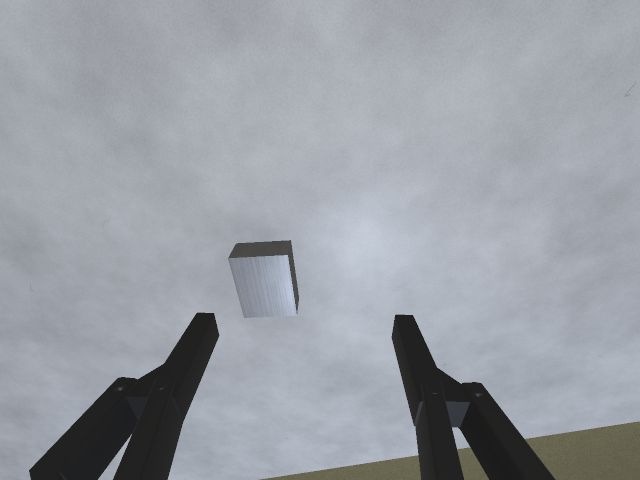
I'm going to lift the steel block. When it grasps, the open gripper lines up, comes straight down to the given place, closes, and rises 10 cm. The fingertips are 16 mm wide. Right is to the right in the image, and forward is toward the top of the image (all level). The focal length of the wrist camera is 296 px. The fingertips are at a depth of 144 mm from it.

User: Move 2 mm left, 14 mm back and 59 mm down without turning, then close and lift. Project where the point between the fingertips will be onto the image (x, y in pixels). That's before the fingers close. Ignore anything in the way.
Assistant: (307, 277)

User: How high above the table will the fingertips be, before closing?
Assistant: 6 mm

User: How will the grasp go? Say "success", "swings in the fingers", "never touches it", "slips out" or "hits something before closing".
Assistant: hits something before closing

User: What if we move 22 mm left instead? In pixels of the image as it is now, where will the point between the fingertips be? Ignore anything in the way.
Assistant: (258, 325)

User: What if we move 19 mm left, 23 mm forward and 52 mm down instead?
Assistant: (278, 233)

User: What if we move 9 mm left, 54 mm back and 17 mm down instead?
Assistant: (294, 368)

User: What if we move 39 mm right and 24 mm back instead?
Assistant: (379, 360)

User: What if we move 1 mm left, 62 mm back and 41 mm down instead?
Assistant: (309, 347)

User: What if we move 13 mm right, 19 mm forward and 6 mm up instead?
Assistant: (333, 304)

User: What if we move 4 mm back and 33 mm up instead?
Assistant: (299, 394)
